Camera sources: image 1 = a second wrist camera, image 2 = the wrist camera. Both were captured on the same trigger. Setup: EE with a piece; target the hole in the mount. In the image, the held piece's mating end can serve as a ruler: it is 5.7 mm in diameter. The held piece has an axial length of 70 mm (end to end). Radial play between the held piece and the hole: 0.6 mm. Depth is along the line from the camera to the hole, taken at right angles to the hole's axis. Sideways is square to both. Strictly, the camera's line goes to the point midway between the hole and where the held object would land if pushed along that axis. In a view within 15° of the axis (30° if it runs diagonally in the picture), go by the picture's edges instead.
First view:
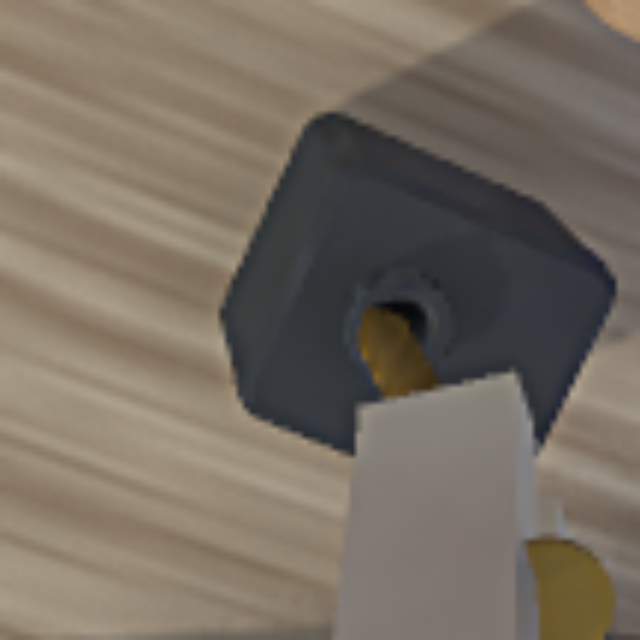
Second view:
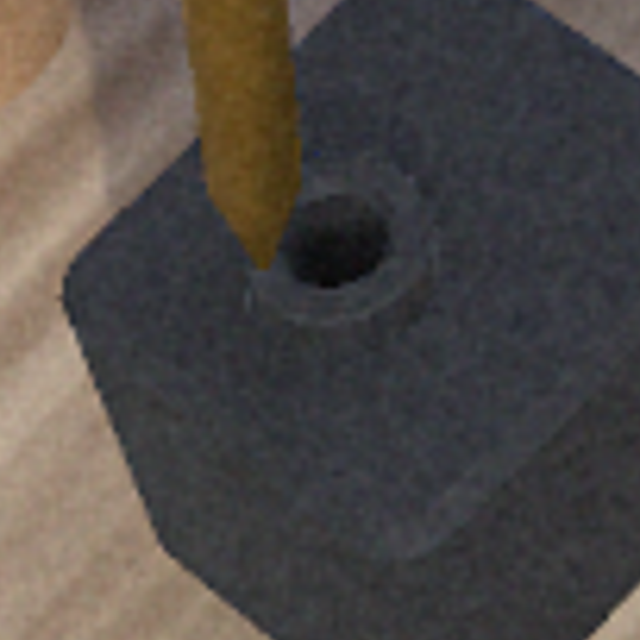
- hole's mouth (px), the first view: [401, 329]
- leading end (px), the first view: [367, 309]
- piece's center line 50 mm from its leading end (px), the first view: [478, 505]
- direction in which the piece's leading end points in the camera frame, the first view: [-0.25, -0.23, 0.94]
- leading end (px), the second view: [263, 265]
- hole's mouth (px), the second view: [332, 233]
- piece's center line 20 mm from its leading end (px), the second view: [239, 45]
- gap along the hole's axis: 1.4 mm
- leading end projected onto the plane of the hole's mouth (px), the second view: [267, 278]
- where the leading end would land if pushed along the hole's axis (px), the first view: [366, 306]
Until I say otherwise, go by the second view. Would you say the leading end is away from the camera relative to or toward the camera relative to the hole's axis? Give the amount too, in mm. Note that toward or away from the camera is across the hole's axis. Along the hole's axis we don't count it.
toward, 2.0 mm
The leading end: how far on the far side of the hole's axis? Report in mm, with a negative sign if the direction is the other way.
-2.0
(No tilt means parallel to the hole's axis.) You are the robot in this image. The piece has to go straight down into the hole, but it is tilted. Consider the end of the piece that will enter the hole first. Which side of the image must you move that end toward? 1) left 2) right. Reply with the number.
2
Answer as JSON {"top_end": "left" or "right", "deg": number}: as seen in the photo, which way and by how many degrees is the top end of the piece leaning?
{"top_end": "right", "deg": 5}
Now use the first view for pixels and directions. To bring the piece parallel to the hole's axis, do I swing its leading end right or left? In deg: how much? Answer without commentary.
right, 1 deg
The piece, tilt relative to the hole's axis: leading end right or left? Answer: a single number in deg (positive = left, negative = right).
1
